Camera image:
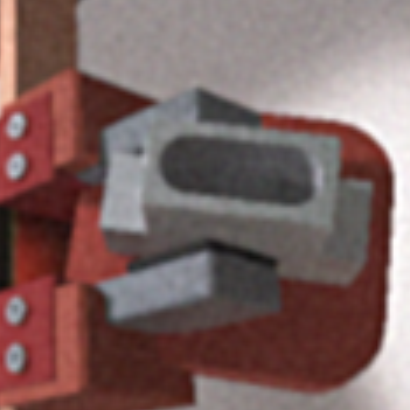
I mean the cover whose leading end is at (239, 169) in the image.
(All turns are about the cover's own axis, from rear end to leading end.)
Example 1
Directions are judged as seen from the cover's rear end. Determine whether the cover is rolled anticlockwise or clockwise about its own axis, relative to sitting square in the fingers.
Anticlockwise

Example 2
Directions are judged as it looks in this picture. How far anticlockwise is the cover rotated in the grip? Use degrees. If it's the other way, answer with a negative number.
-11

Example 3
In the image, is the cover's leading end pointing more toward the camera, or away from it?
Toward

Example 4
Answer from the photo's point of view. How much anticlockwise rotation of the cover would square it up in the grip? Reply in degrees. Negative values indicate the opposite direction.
11
